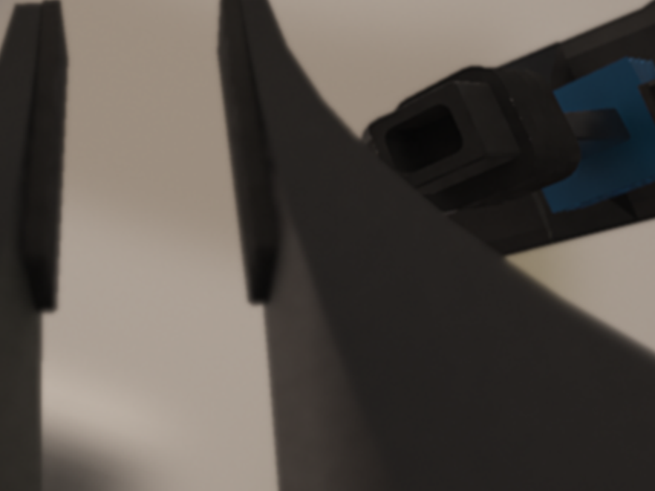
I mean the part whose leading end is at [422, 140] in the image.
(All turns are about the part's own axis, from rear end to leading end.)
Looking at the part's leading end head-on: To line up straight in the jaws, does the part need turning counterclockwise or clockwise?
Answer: Clockwise
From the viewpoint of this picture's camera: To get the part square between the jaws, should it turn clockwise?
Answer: Yes
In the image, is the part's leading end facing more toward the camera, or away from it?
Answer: Toward
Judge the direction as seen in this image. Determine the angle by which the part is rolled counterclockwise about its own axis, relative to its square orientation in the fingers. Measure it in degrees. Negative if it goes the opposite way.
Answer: 5
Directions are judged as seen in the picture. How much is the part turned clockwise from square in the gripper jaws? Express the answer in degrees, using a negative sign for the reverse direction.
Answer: -5
